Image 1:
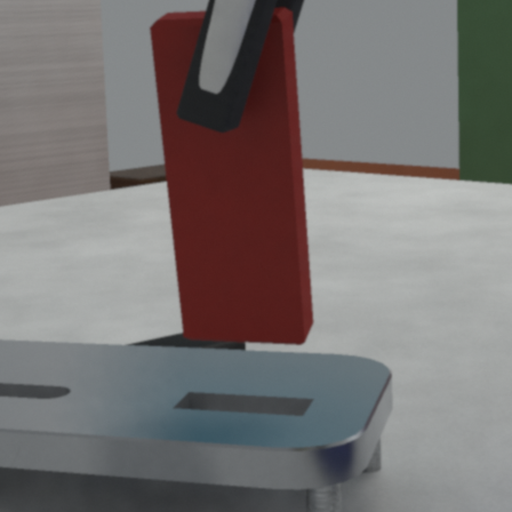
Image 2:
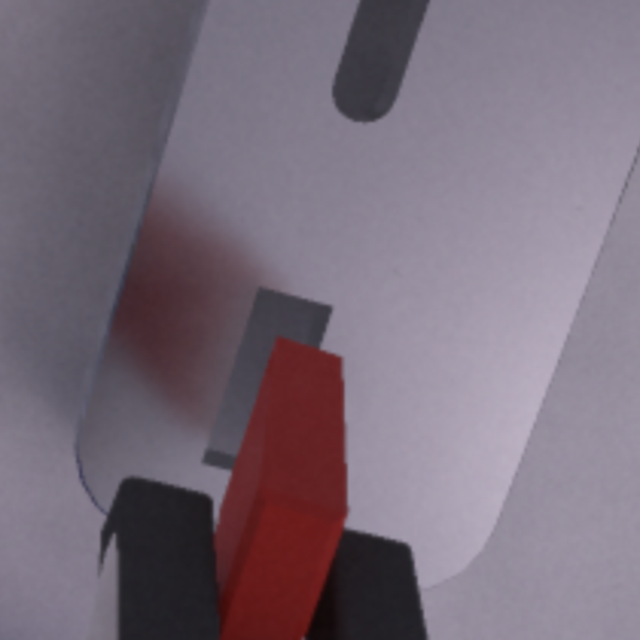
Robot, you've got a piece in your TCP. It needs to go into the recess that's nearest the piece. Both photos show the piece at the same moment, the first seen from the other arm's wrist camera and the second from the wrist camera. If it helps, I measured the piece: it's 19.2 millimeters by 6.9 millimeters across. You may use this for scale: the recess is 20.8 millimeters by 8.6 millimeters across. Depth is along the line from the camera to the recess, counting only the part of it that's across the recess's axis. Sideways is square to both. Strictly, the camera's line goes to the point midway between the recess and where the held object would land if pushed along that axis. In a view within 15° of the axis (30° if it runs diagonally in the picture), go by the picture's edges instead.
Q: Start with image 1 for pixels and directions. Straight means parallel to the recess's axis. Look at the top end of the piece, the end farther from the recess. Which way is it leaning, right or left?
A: Left
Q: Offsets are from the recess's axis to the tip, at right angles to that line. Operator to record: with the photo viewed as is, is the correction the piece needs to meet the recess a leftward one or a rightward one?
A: Leftward
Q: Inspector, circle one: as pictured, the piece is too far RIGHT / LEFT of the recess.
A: Right
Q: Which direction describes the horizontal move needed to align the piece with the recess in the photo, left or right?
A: Left
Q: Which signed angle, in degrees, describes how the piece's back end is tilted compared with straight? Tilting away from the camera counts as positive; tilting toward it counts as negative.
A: -11.6°
